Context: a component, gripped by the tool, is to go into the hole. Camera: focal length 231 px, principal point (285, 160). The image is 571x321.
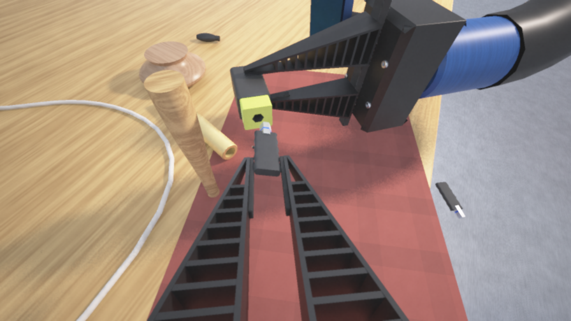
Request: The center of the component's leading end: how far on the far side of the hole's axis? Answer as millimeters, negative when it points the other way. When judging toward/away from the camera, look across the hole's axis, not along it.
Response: -3
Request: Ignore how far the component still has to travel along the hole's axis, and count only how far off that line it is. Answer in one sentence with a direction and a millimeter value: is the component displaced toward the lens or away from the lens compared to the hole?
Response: It is displaced 3 mm toward the lens.
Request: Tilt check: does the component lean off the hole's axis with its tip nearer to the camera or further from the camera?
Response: further
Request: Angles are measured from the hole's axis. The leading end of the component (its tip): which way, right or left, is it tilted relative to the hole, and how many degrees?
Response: Right, 8°
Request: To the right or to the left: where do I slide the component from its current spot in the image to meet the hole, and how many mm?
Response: To the left, 3 mm
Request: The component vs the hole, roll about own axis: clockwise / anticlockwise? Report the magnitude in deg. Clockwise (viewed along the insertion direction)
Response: Unclear from this view: somewhere between 37° clockwise and 7° clockwise. A closer look or another angle would help.
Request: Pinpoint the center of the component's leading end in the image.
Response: (265, 126)
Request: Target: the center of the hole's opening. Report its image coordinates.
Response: (258, 118)
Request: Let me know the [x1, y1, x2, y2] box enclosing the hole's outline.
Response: [252, 113, 263, 122]
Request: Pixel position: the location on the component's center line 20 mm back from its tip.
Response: (266, 146)
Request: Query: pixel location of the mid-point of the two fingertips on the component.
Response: (266, 160)
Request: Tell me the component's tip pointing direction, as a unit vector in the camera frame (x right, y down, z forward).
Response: [-0.09, -0.64, 0.77]
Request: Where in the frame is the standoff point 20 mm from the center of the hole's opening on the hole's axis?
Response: (265, 141)
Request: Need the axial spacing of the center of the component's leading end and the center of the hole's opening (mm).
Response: 11 mm
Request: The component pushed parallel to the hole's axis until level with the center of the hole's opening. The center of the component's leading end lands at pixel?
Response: (261, 113)
